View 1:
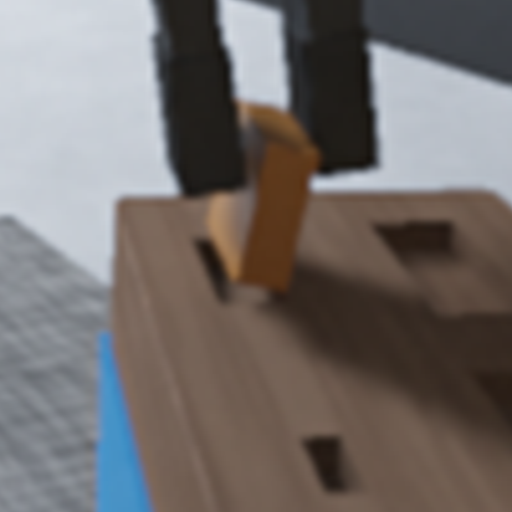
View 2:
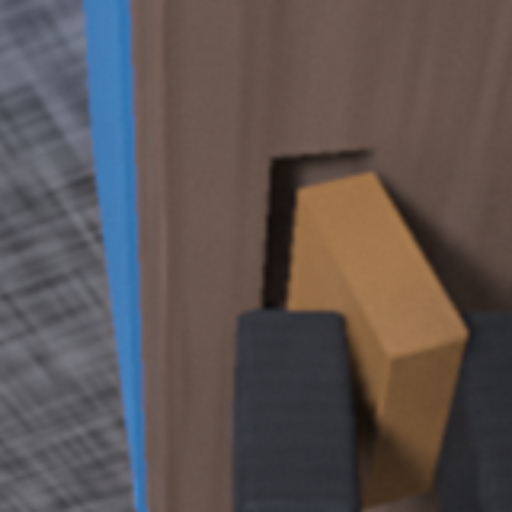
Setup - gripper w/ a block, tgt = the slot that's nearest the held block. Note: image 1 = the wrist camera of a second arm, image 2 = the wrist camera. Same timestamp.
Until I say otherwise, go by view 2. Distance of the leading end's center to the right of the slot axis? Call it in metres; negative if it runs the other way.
0.001
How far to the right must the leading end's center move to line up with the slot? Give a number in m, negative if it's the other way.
-0.001
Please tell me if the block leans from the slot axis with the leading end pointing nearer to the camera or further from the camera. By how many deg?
nearer, 3 degrees
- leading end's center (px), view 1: [244, 257]
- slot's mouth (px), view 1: [237, 268]
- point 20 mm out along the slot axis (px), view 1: [241, 141]
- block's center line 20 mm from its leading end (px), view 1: [274, 132]
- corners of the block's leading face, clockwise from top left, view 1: [206, 225], [253, 233], [285, 293], [234, 285]
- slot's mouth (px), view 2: [313, 250]
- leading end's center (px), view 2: [324, 265]
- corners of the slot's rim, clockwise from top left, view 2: [270, 156], [375, 148], [350, 330], [258, 339]
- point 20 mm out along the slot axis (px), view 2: [352, 407]
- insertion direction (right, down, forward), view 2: [-0.14, -0.75, 0.65]
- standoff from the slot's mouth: 0.002 m
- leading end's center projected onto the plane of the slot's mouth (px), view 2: [321, 252]
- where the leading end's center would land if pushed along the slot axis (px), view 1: [243, 269]
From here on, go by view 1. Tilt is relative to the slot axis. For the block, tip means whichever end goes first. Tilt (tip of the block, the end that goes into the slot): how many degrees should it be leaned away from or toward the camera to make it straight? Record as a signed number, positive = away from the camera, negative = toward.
2°
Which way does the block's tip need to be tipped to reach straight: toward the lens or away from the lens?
Away from the lens, by 2°.
